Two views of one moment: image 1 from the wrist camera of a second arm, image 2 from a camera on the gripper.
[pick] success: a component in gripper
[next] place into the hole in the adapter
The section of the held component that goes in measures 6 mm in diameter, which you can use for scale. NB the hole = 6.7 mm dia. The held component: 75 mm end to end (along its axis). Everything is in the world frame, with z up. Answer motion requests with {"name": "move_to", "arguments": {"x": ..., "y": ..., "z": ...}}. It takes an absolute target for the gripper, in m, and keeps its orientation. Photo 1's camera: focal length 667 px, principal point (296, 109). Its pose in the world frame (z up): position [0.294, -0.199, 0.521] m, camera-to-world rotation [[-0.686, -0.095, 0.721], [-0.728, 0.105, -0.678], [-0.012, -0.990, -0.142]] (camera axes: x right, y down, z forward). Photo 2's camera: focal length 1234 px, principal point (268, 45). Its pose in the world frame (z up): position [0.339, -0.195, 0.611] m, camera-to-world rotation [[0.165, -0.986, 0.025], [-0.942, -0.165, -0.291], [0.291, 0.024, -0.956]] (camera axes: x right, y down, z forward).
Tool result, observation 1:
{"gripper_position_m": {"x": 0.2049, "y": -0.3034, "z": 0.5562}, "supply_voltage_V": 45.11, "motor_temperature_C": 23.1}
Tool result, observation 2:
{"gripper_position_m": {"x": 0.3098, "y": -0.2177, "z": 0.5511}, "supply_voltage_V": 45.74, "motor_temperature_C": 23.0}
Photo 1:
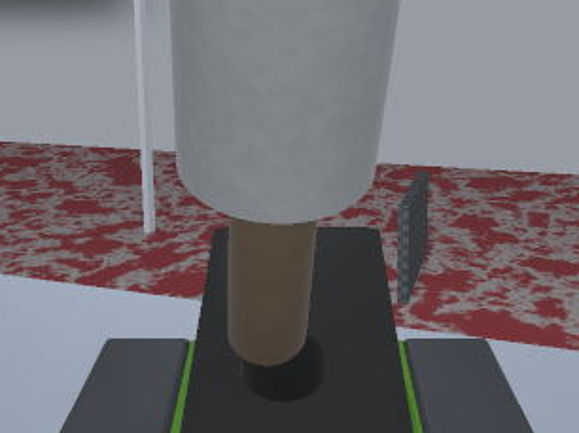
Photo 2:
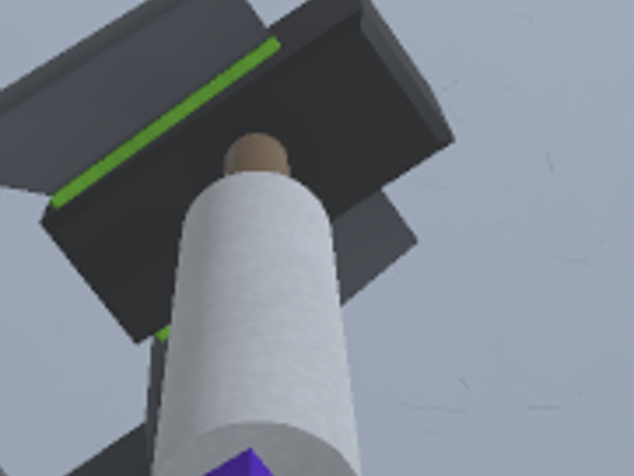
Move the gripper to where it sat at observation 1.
{"name": "move_to", "arguments": {"x": 0.2049, "y": -0.3034, "z": 0.5562}}
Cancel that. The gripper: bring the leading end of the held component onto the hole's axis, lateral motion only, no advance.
{"name": "move_to", "arguments": {"x": 0.3083, "y": -0.2180, "z": 0.5507}}
